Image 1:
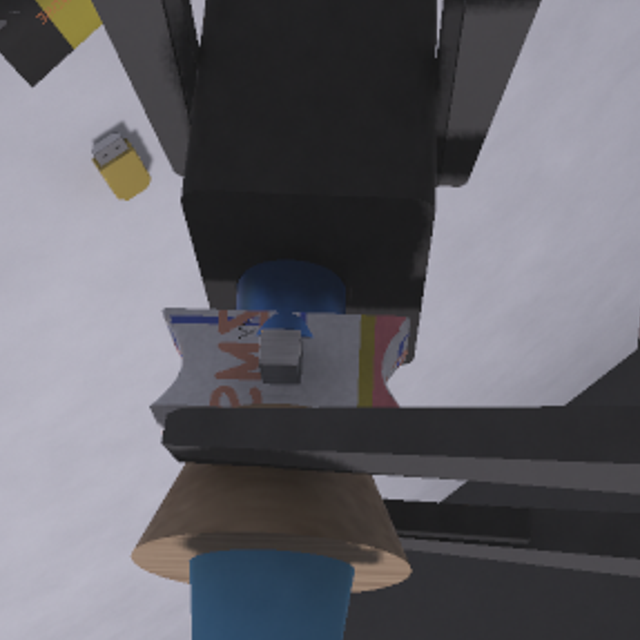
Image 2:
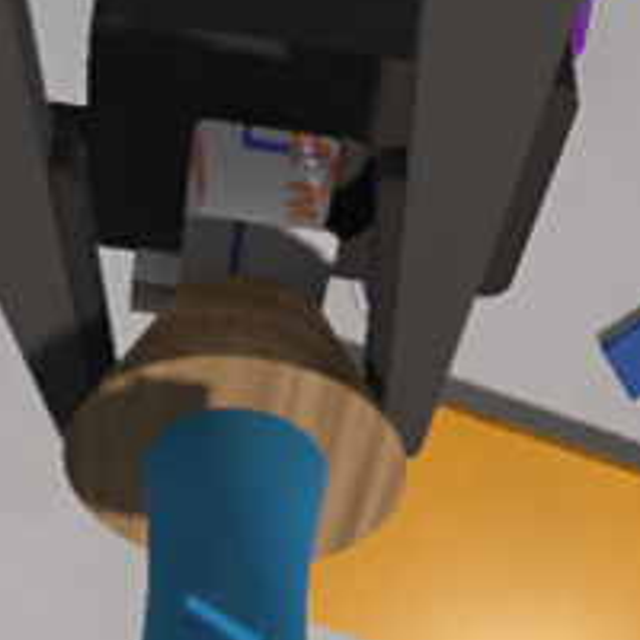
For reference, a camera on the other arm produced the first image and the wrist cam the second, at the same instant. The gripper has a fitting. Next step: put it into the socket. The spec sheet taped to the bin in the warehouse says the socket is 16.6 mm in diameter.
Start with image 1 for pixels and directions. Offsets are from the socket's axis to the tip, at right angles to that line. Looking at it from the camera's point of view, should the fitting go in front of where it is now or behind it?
behind
